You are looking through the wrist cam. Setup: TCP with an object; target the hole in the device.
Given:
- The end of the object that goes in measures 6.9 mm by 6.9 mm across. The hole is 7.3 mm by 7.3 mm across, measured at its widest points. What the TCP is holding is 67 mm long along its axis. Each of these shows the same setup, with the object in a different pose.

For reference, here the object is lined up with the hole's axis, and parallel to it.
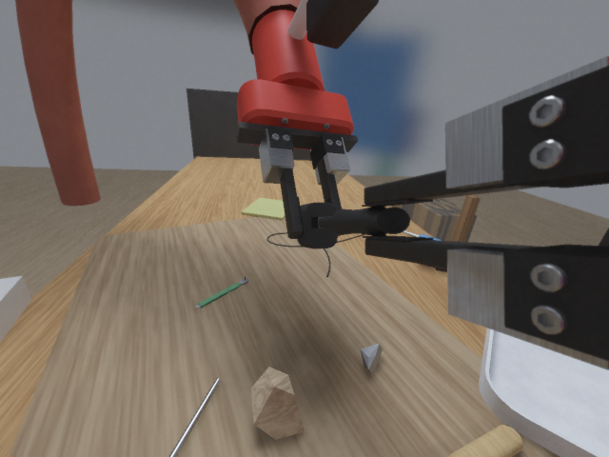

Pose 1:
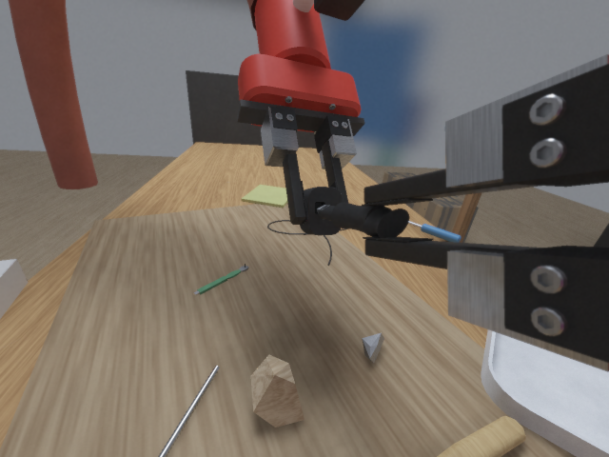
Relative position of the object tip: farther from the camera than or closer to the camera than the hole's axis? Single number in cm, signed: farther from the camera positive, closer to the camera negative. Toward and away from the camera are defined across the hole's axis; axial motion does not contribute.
0.06
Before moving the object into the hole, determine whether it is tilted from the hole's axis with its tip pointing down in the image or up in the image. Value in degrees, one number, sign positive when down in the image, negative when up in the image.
-4.9
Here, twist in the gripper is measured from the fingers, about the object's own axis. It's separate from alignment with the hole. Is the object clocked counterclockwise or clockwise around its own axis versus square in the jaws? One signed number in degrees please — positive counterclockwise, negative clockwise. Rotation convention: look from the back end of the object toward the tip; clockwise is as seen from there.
27.6
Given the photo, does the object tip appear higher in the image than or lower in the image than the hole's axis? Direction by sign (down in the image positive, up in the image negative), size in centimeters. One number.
0.23
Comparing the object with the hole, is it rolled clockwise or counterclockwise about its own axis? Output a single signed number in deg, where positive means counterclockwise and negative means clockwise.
27.6
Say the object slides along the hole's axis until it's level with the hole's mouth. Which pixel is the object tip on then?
[321, 211]
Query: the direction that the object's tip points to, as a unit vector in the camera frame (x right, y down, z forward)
[-0.38, -0.14, 0.91]

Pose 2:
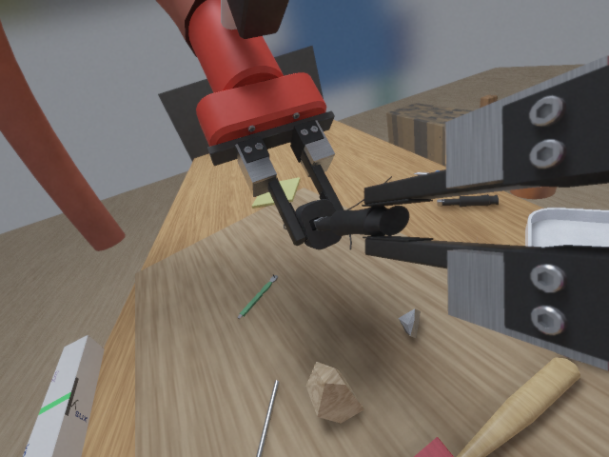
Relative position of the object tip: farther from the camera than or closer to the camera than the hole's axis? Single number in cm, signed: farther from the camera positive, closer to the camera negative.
0.00
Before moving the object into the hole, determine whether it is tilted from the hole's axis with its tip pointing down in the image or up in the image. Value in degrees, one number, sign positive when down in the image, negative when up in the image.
3.4
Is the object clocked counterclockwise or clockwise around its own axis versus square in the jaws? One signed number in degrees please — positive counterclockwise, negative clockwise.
22.6
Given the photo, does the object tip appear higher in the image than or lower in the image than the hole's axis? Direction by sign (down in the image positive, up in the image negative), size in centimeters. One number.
-0.01
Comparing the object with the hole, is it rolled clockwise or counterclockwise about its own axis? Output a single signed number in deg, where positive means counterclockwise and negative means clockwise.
2.4
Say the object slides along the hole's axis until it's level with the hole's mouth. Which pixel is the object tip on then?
[315, 223]
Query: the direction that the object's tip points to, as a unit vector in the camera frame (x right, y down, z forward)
[-0.42, 0.01, 0.91]

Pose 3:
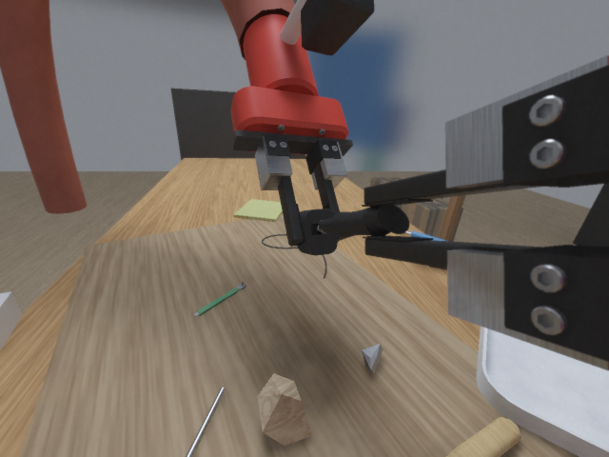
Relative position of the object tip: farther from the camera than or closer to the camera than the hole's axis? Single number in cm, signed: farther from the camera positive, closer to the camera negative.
-0.10
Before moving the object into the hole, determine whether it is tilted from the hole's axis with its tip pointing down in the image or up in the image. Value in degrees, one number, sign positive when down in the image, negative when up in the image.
2.8
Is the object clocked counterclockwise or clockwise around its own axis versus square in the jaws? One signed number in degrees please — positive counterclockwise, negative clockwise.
-24.7
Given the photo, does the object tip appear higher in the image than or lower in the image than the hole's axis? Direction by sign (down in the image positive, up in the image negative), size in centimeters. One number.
-0.16
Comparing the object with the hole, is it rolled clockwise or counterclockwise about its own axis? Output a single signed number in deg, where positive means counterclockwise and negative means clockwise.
-26.8
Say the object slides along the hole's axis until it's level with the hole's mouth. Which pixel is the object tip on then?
[315, 226]
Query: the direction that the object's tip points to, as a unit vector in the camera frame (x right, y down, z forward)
[-0.38, 0.04, 0.92]

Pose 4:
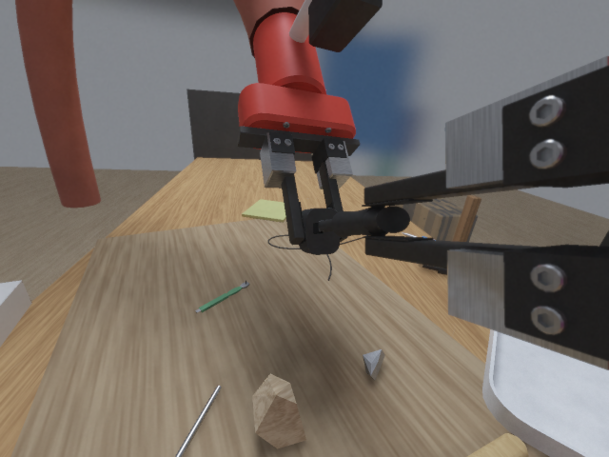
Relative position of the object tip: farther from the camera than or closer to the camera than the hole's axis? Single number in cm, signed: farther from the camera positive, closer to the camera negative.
-0.01
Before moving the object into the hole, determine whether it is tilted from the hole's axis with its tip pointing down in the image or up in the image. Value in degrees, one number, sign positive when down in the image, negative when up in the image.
2.4
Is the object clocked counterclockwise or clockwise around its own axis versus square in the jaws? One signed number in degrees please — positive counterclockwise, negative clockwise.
0.0
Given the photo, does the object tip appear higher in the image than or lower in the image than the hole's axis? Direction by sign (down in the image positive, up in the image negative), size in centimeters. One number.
-0.15
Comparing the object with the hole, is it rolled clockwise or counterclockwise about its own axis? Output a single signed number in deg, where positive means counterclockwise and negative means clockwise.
0.0
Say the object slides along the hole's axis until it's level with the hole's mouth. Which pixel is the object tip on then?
[318, 226]
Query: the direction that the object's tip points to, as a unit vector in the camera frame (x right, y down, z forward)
[-0.38, 0.03, 0.93]

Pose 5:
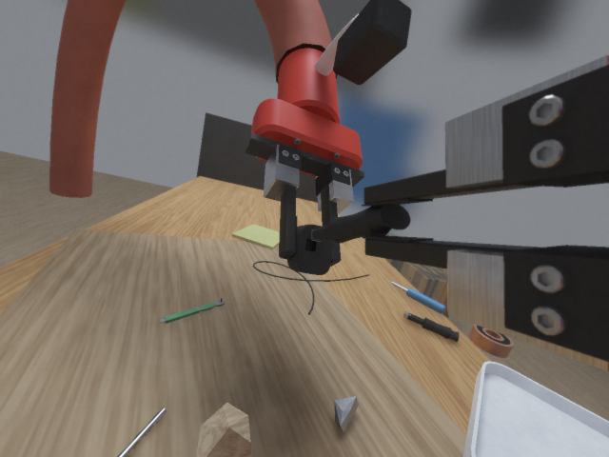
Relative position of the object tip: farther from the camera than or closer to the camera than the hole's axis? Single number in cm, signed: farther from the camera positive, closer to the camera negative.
0.23
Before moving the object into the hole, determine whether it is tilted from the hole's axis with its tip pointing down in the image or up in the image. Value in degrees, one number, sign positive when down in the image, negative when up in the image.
4.8
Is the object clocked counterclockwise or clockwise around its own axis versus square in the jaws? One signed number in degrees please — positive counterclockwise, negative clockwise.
-10.9
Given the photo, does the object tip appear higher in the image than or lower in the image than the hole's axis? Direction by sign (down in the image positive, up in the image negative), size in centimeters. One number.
-0.59
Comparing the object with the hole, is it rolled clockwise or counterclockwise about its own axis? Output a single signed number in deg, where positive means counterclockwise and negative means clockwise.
2.6
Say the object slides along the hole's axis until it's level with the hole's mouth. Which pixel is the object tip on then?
[313, 236]
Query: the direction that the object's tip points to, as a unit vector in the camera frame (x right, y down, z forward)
[-0.47, 0.15, 0.87]
